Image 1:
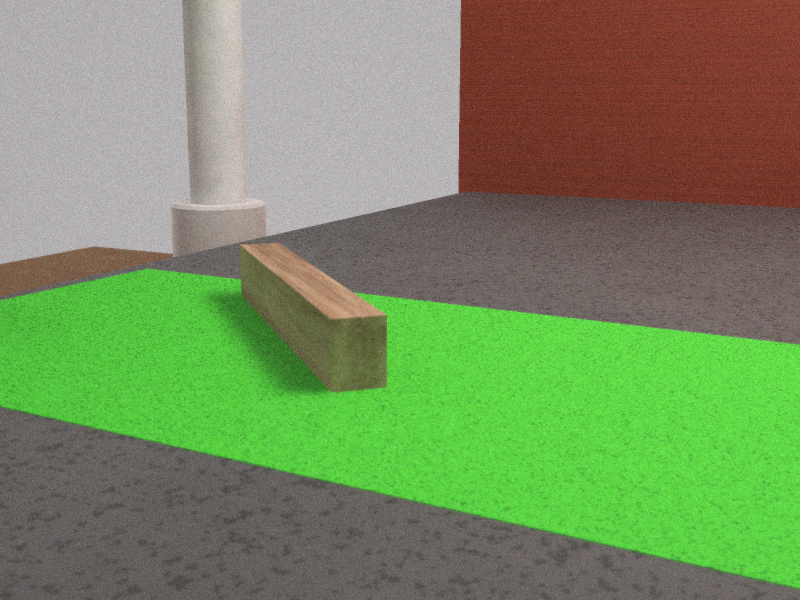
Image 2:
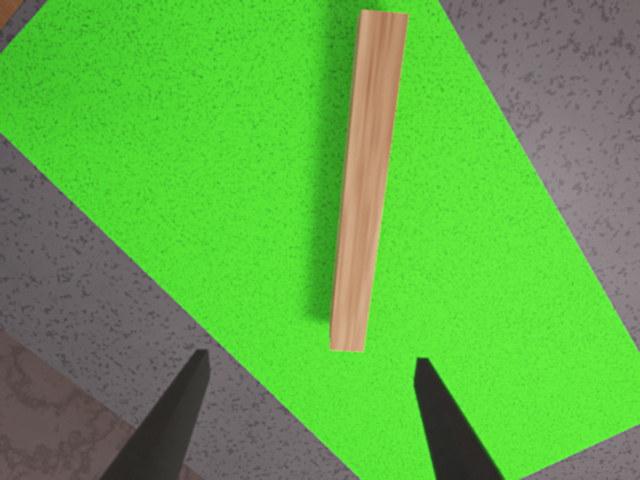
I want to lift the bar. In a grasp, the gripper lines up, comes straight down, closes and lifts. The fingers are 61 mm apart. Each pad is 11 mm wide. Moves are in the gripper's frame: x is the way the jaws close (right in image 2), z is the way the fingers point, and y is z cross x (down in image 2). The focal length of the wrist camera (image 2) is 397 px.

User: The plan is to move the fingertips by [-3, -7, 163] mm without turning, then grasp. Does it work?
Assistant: No

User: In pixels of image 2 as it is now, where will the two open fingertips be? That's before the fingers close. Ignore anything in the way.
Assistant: [269, 192] and [360, 195]

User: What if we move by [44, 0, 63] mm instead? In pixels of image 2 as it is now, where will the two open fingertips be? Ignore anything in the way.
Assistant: [346, 271] and [483, 276]

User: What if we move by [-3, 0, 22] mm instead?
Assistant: [217, 319] and [391, 325]
